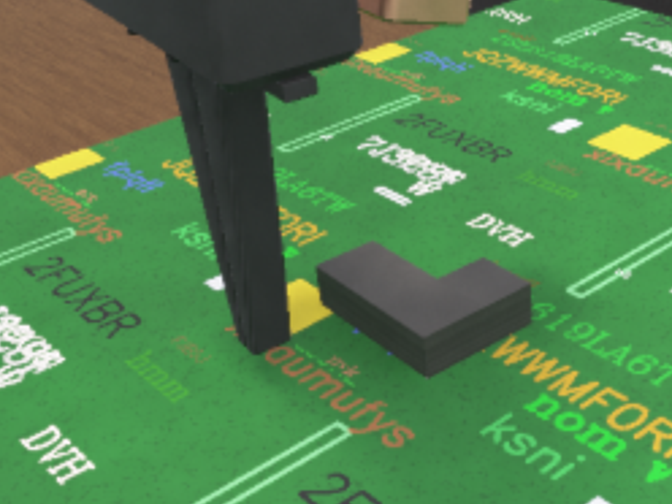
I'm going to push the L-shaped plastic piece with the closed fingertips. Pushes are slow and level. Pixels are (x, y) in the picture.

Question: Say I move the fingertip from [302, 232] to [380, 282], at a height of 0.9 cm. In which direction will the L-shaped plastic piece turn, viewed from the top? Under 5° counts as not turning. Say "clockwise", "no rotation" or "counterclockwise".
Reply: no rotation
